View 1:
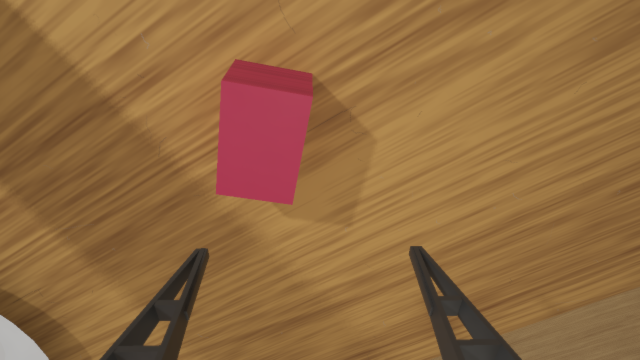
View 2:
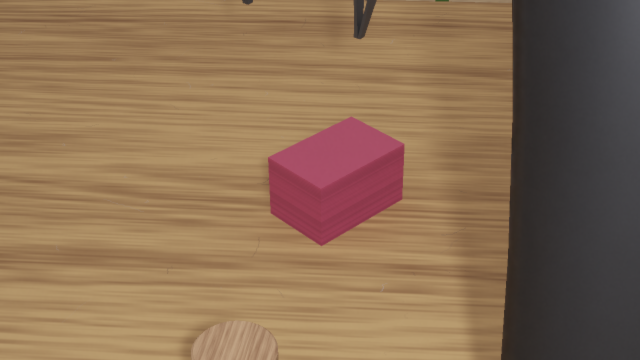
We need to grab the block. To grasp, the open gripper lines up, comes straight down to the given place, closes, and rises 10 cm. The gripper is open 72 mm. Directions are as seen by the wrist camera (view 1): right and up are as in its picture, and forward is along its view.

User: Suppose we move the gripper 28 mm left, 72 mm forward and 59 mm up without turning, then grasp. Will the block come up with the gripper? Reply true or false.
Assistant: true
